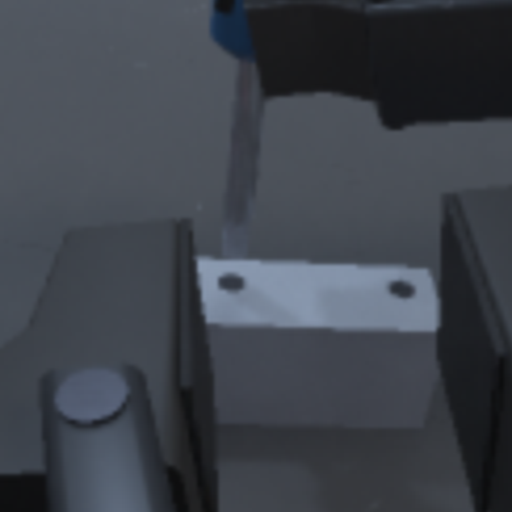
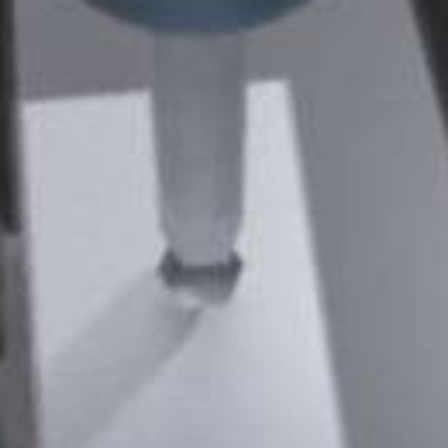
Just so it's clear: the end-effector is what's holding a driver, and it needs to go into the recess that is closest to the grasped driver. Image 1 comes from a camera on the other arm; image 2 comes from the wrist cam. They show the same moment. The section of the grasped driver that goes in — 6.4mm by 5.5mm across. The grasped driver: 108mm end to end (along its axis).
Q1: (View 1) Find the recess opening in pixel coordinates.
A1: (231, 282)
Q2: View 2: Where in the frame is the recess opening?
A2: (200, 266)
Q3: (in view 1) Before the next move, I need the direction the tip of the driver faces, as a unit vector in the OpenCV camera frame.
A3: [-0.07, 0.81, 0.58]
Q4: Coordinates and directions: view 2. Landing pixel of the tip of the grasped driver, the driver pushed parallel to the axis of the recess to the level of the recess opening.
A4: (202, 266)
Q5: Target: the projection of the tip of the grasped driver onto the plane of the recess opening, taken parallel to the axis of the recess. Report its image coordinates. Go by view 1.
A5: (231, 282)
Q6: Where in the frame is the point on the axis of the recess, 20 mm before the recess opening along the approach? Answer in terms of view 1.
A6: (238, 208)
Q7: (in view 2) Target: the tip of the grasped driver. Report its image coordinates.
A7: (201, 230)
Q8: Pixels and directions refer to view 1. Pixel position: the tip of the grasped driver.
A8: (234, 253)
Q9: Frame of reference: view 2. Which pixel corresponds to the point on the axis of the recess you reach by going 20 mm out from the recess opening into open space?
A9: (198, 170)
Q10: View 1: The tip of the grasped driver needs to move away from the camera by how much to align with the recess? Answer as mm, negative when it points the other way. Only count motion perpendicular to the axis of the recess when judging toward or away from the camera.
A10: -0.1
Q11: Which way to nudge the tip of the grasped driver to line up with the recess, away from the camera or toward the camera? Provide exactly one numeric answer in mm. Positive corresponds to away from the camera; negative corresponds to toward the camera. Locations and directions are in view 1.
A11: -0.1
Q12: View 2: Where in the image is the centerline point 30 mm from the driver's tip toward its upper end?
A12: (198, 60)
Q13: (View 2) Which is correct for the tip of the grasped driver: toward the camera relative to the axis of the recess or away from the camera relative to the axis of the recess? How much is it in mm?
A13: 0.0 mm
